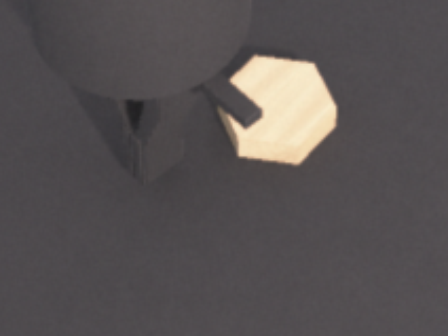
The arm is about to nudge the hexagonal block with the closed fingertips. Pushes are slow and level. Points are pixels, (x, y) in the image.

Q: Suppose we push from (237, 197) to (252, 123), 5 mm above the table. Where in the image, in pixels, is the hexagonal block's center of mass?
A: (276, 109)

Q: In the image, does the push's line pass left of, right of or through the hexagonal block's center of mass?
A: Left of it

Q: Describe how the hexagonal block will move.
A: It slides, and turns clockwise by about 25° (seen from above).
